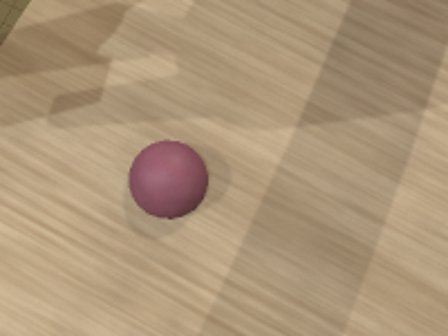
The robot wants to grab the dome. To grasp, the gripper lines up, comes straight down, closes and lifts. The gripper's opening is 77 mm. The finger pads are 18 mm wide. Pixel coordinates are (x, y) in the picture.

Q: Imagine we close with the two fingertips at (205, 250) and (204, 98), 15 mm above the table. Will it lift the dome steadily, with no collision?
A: No.
